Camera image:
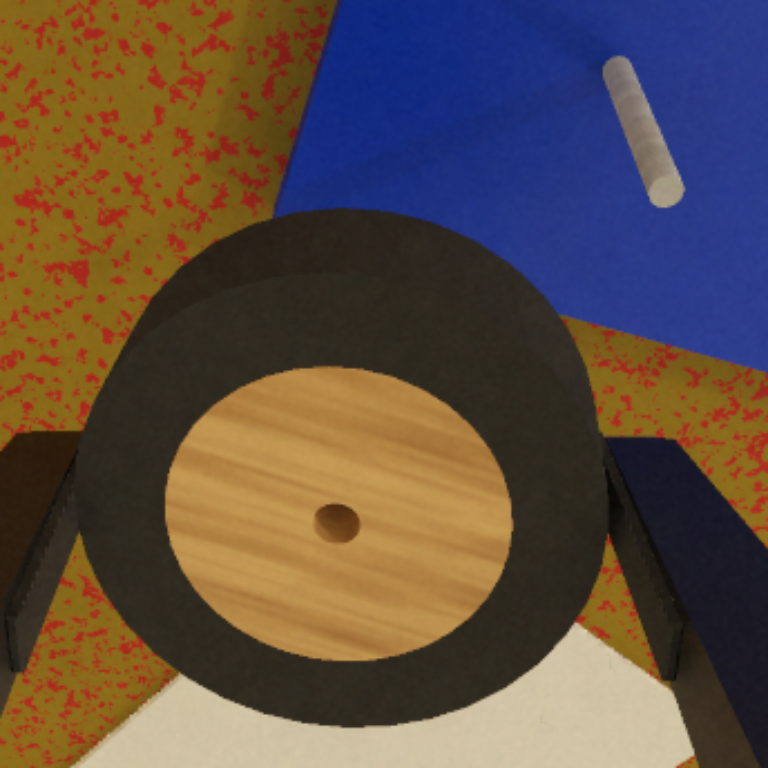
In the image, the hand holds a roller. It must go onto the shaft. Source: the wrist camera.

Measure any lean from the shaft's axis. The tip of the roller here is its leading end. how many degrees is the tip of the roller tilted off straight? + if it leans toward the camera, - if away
-8°

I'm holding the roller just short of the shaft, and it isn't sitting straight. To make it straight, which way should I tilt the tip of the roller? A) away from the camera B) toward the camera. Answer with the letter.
B

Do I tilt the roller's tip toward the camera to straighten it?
Yes.

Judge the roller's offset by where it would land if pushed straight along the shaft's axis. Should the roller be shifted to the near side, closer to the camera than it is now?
Yes

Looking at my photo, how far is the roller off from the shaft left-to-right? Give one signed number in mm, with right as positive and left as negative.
-32 mm

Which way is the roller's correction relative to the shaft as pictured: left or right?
Right

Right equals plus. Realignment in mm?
32 mm

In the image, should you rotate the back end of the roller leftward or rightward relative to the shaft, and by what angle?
Rightward, 3°
